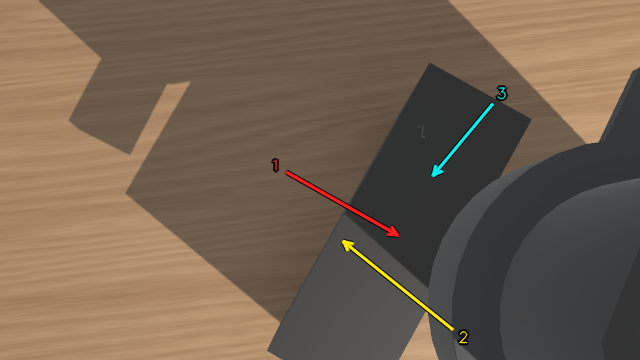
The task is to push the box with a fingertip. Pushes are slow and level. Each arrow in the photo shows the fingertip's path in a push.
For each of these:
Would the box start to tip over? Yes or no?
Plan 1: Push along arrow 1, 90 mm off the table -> Yes
